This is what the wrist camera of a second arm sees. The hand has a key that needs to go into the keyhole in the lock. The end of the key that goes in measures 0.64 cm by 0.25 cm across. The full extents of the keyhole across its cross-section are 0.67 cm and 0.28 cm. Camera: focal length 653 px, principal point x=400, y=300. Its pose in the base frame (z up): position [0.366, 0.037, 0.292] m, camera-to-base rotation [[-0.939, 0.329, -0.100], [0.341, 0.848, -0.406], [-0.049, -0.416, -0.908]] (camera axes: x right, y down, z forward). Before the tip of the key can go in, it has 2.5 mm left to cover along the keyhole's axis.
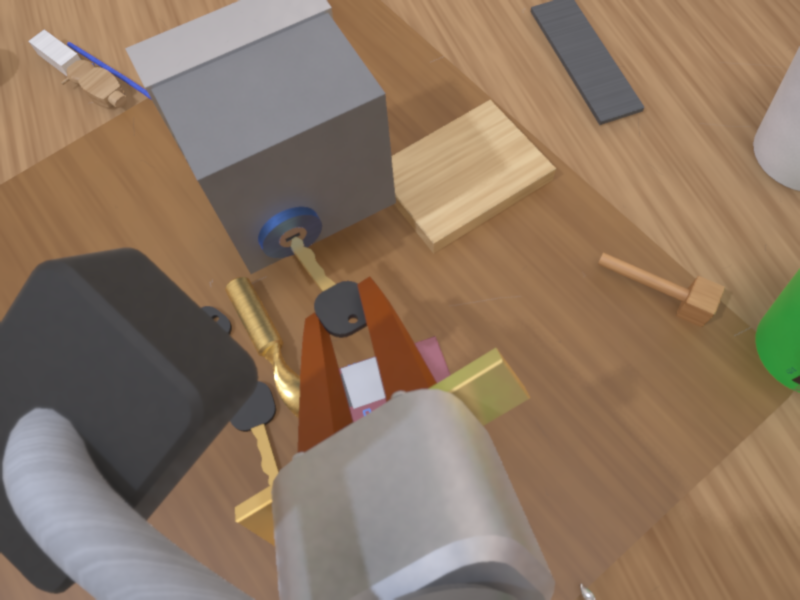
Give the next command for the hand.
Tilt the key's rear end 6° left and 2° to the far side, pivoting on its tip. Roll it 5° counterclockwise, as seen from its rear end. Shift the key 1.5 mm to the far side. Then guide it straight in.

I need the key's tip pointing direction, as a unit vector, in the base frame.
[0.25, -0.97, -0.04]

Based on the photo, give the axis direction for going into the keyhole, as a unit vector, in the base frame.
[0.15, -0.99, 0.00]

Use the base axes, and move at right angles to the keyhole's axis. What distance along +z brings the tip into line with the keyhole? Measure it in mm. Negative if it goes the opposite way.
-1.5

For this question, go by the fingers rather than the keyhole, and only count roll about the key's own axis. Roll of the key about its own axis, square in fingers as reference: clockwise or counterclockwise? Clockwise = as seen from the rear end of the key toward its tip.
clockwise

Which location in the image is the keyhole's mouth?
x=292, y=237

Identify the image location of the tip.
x=294, y=239

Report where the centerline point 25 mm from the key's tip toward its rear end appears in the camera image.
x=325, y=282

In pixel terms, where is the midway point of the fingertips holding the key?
x=340, y=300

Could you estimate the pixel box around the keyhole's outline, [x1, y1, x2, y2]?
[284, 231, 300, 242]

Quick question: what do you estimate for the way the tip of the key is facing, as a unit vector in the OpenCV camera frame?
[-0.56, -0.72, 0.41]

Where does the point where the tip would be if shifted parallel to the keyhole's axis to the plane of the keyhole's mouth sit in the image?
x=292, y=235

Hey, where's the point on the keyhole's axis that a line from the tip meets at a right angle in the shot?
x=295, y=241
